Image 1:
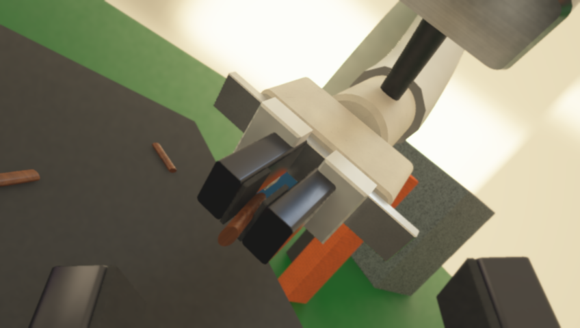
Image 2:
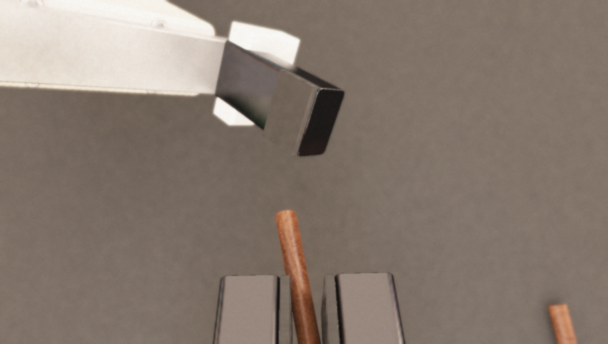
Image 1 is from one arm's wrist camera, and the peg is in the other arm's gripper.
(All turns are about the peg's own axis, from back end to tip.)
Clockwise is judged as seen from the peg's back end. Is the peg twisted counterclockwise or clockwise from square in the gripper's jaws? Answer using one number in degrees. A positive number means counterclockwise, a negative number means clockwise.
7
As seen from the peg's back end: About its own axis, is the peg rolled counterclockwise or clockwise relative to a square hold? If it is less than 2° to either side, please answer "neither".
Counterclockwise
